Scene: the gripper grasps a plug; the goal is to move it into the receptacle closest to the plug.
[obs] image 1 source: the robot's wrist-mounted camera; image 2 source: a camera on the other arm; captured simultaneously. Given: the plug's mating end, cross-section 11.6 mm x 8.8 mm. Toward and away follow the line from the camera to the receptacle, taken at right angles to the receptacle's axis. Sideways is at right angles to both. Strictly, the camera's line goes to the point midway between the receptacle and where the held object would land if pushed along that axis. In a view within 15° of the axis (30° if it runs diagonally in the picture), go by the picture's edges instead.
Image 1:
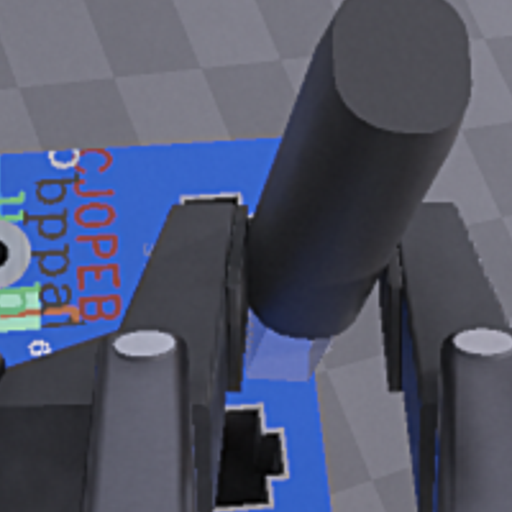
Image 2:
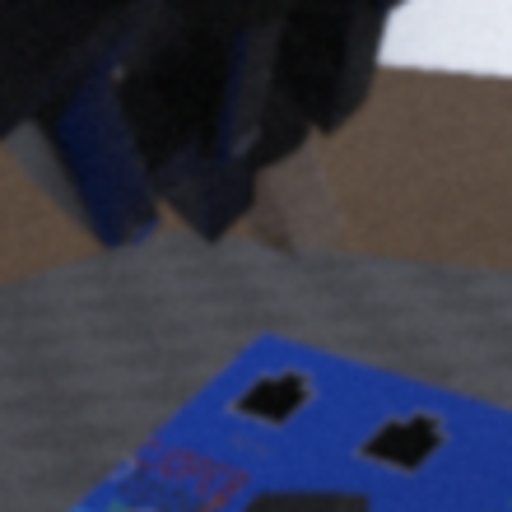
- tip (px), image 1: [277, 328]
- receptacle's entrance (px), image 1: [235, 457]
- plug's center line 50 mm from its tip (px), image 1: [383, 97]
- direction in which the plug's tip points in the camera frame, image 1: [-0.19, 0.52, 0.84]
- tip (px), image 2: [300, 241]
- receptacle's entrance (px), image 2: [402, 445]
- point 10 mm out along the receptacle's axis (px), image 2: [371, 391]
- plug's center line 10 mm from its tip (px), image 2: [274, 177]
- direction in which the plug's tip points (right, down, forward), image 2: [0.25, 0.82, 0.52]
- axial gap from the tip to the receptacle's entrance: 33.1 mm
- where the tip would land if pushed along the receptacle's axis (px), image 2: [405, 426]
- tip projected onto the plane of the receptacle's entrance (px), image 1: [258, 436]
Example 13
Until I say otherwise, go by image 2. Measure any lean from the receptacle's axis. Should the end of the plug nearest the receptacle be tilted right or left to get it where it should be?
right
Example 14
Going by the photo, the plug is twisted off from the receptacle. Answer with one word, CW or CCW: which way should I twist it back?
CCW
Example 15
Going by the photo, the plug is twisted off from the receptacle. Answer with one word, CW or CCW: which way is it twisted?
CW
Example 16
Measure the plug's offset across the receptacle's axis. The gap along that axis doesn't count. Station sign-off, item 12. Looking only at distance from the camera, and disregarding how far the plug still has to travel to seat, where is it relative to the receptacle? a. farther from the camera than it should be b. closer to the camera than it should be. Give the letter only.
a
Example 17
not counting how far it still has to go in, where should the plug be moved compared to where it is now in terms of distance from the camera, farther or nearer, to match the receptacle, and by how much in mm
nearer, 3.5 mm
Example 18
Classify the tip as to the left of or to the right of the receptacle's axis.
right
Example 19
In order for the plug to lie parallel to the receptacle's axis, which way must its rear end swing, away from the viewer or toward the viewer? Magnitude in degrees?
toward, 1 deg
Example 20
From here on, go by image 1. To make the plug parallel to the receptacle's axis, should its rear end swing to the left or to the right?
left
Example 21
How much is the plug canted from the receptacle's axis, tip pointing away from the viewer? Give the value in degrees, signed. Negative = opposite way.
0
